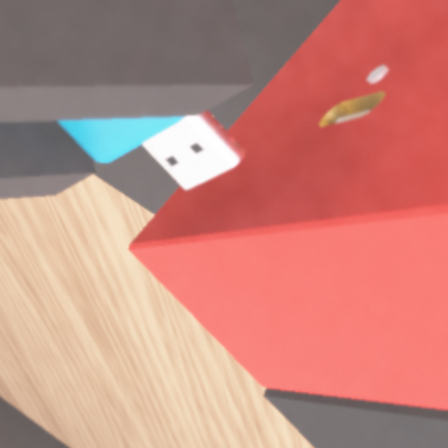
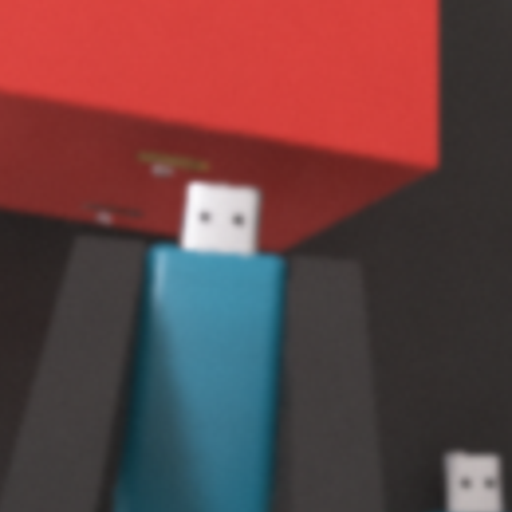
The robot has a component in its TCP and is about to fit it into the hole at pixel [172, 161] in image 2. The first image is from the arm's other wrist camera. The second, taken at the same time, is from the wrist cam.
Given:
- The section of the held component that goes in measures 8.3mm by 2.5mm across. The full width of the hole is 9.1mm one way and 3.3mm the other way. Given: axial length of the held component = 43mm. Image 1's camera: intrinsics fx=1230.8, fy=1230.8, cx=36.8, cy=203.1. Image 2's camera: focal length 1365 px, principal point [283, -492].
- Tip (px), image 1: [215, 172]
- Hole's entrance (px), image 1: [351, 109]
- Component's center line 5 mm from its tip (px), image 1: [178, 132]
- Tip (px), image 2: [224, 188]
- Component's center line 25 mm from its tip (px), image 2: [198, 462]
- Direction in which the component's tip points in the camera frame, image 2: [0.07, -0.77, 0.64]
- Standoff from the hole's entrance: 5.0 mm
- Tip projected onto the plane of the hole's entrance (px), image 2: [228, 139]
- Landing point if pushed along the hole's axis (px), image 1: [252, 211]
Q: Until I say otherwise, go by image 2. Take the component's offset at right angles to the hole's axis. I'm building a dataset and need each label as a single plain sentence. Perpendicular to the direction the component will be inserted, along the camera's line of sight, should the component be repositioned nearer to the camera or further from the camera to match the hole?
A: It should be repositioned further from the camera.
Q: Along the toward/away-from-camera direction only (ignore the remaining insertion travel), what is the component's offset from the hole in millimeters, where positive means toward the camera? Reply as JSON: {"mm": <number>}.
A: {"mm": 11.5}
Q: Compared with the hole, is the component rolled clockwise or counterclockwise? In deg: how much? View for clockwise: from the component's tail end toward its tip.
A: Counterclockwise, 17°
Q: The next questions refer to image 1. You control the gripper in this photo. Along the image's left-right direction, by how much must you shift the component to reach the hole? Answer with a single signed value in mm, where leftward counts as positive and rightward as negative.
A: -12.6 mm
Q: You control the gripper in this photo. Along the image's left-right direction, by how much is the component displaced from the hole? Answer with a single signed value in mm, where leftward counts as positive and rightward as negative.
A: +12.6 mm
